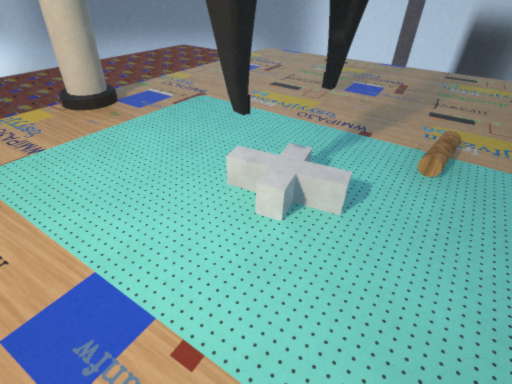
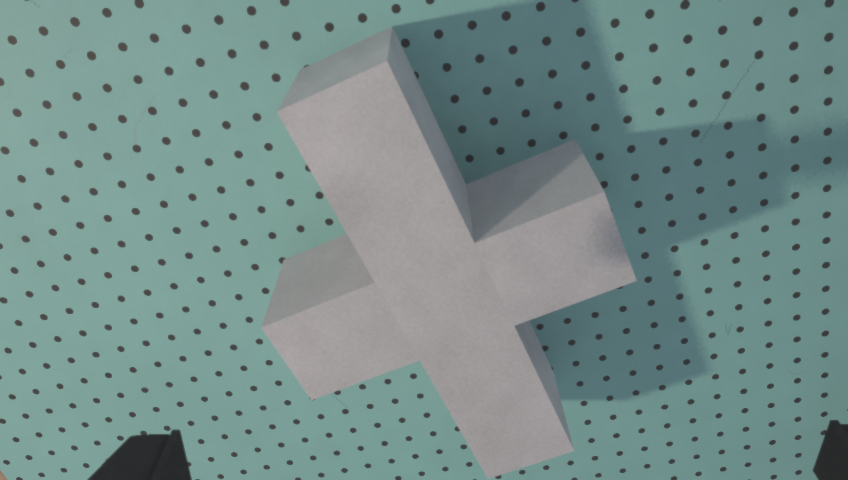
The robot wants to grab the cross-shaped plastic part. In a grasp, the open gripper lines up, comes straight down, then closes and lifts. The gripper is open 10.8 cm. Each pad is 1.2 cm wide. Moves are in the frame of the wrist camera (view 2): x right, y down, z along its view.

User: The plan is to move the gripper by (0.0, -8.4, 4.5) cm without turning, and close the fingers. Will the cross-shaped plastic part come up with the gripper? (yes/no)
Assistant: no
